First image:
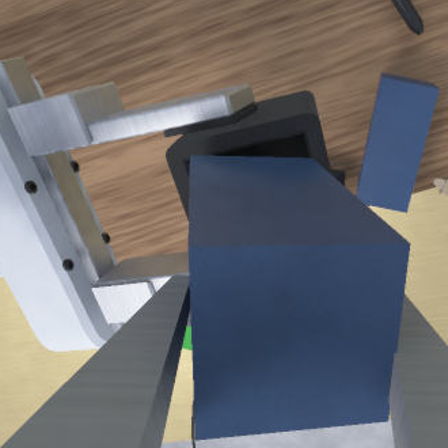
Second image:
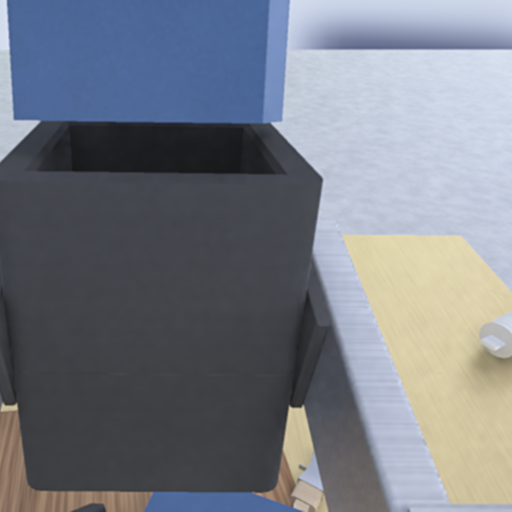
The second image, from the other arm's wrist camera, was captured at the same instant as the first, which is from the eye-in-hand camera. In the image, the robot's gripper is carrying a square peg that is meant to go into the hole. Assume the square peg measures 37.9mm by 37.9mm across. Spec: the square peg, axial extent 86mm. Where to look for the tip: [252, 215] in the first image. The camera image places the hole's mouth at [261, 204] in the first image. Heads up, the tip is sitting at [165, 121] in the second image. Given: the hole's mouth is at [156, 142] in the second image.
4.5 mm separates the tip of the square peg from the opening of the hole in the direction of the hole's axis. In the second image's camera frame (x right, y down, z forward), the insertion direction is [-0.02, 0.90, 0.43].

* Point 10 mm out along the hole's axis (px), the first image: [259, 214]
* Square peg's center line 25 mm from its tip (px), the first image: [260, 239]
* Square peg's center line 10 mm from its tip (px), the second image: [166, 61]
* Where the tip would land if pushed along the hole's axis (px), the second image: [165, 146]
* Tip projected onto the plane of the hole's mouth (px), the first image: [253, 211]
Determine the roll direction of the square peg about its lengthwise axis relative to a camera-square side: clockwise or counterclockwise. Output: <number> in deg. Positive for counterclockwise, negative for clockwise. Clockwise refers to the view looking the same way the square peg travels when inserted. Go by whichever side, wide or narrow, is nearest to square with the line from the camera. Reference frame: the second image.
-16
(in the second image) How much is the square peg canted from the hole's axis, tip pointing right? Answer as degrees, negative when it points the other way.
0
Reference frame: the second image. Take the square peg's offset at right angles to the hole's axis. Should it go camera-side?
No.
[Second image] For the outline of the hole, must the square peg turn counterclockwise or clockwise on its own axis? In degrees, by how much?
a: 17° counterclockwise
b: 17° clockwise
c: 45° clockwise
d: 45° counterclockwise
a
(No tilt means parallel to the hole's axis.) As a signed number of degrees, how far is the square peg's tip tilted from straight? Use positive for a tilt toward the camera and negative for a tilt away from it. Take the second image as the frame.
+11°
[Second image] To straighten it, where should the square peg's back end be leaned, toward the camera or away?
It should be leaned toward the camera.
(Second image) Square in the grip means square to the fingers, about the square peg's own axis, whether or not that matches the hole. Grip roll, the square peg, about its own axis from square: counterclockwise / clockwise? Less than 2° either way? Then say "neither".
neither
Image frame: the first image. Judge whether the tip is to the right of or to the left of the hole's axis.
Left
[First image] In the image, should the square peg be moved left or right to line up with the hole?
Right
